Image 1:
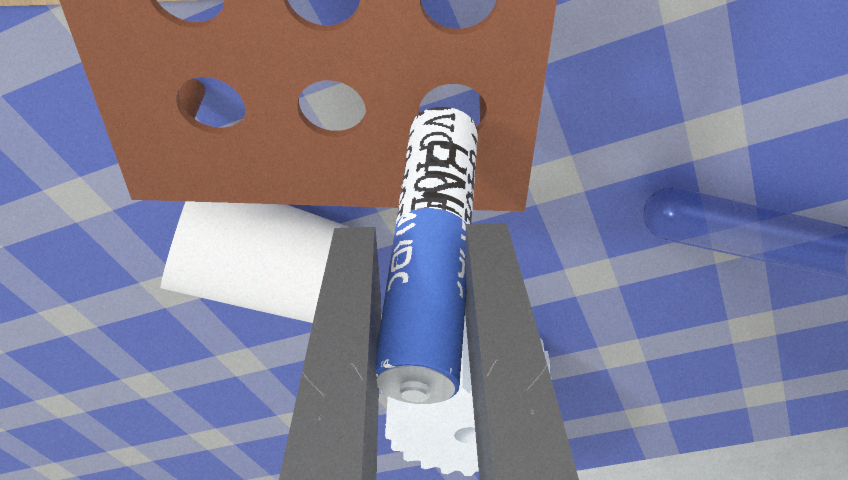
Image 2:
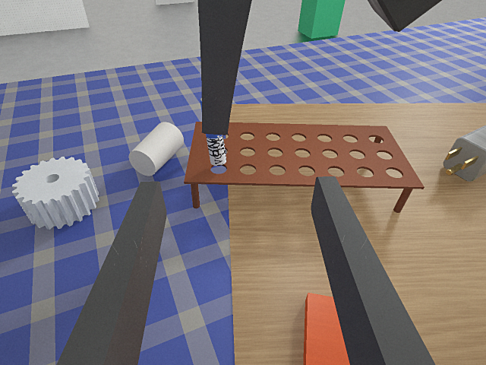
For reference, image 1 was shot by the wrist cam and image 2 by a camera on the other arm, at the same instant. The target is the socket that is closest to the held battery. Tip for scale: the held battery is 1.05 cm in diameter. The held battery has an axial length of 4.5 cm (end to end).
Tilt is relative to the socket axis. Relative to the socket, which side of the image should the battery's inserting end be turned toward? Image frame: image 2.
Left
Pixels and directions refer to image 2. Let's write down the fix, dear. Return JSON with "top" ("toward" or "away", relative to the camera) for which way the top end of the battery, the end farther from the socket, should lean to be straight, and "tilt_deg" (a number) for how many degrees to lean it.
{"top": "toward", "tilt_deg": 4.1}
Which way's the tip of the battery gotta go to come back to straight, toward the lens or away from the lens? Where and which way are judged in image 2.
Away
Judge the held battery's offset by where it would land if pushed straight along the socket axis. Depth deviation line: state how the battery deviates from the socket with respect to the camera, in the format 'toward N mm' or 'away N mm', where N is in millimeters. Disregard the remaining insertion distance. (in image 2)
away 1.3 mm
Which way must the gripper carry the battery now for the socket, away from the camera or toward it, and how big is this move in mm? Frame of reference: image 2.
Toward the camera, 1.3 mm.
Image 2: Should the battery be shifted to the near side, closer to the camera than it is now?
Yes
